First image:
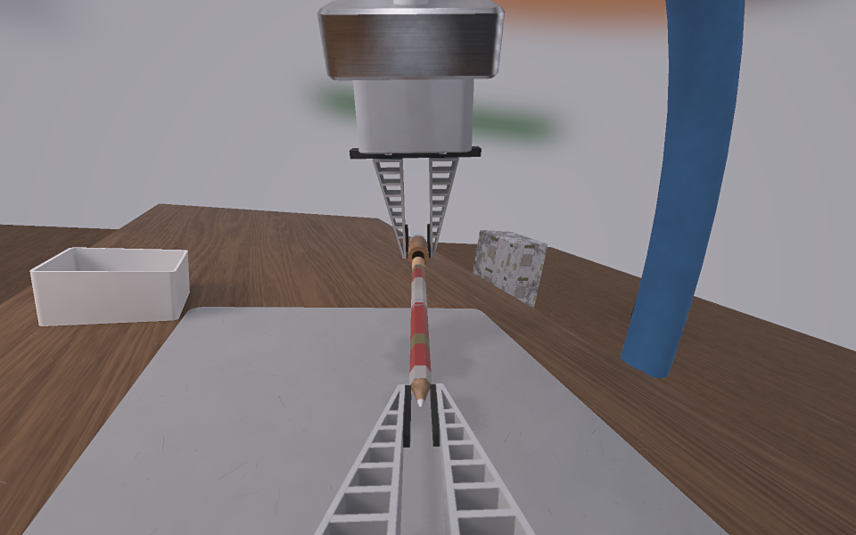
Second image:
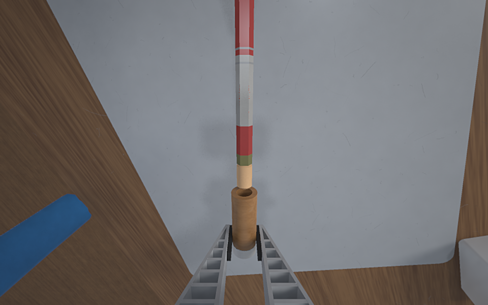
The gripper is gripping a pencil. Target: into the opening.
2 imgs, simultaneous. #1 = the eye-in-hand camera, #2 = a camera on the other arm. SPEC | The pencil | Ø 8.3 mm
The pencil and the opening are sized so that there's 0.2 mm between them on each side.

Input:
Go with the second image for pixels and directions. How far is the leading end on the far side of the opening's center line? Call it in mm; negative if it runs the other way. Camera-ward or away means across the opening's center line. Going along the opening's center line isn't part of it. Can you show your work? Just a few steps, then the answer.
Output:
The second image: leading end at (244, 186), opening at (244, 192)
The first image: leading end at (418, 262), opening at (418, 257)
Let g be the gap along the axis, d the offset away from the second image's camera, and s the offset to the right in the second image
s ≈ 0.1 mm
In the second image it looks 2.9 mm out along the axis: 0.84 g + 0.54 d = 2.9
In the first image it looks 3.4 mm out along the axis: 0.26 g + 0.97 d + 0.01 s = 3.4
Solving: g = 1.4 mm, d = 3.1 mm
Answer: 3.1

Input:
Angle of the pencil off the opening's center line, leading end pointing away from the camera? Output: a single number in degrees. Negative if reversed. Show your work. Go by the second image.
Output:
If it were straight, the pencil would be seen about 59° from end-on
It's seen about 64° from end-on
Its tail end leans 64 - 59 = 5° further from the camera, so its leading end points nearer to the camera
Answer: -5
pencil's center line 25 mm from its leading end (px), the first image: (418, 276)
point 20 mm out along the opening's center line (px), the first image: (418, 265)
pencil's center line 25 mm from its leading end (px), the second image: (244, 142)
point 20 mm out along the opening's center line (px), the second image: (244, 158)
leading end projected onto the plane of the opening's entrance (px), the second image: (244, 189)
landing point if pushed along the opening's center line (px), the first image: (418, 261)
